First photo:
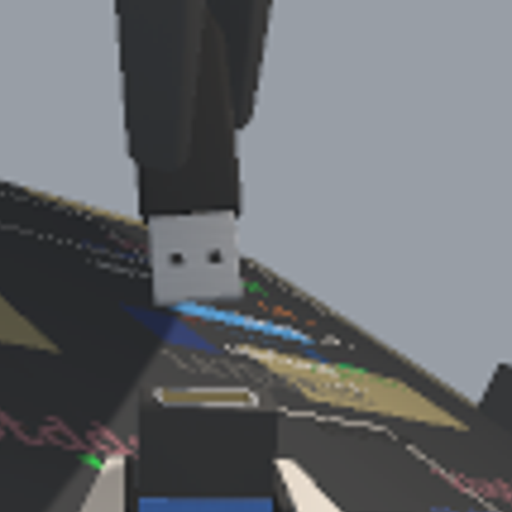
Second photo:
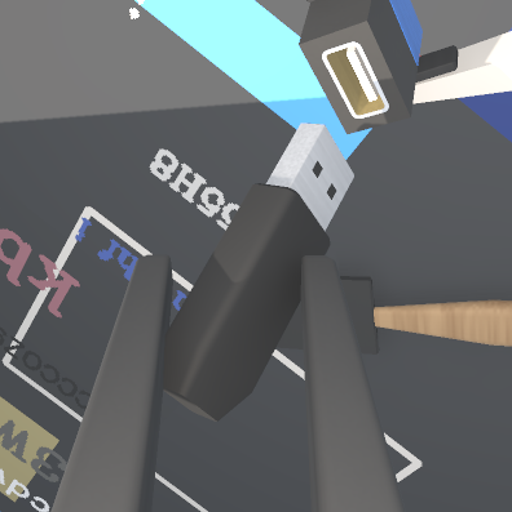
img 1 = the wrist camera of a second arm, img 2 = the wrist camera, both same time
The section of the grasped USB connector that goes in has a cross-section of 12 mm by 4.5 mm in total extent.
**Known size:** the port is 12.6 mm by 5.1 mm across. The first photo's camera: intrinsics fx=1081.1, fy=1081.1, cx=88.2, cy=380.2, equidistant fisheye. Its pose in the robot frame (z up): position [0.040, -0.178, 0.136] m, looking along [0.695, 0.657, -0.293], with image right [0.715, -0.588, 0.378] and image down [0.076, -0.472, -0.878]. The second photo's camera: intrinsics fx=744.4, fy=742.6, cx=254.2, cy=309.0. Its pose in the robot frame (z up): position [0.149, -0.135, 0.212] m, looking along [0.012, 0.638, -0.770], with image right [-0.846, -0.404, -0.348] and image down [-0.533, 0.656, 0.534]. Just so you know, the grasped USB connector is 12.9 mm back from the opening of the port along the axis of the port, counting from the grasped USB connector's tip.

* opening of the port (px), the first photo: (206, 397)
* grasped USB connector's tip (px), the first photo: (198, 301)
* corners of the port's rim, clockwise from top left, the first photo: (160, 391), (249, 392), (253, 403), (162, 402)
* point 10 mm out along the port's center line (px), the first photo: (209, 327)
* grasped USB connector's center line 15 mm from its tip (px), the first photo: (189, 196)
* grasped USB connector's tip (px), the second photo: (329, 149)
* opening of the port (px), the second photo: (356, 82)
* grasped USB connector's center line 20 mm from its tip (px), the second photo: (268, 257)
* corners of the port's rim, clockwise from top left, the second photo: (325, 54), (355, 44), (386, 108), (356, 116)
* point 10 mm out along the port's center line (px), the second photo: (347, 124)
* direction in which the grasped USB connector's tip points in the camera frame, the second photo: [0.46, -0.84, 0.27]
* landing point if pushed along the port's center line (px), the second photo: (341, 94)
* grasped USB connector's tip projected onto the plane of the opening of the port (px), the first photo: (194, 390)
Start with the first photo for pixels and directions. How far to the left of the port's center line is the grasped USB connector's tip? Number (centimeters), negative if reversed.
0.17
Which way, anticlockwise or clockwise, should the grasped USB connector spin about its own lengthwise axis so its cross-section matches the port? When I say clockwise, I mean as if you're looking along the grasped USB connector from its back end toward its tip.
anticlockwise
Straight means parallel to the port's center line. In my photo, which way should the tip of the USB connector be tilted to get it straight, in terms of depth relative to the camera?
Away from the camera
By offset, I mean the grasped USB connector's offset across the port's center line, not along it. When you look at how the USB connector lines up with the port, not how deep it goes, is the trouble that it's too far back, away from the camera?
Yes
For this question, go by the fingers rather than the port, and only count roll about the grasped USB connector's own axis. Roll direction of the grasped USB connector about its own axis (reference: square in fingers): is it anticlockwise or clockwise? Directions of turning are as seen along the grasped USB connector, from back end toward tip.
anticlockwise
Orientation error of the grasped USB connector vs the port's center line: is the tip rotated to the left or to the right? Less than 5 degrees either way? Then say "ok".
right
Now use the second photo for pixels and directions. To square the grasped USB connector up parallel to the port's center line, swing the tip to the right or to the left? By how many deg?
15 degrees left
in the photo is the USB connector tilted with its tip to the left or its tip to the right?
right
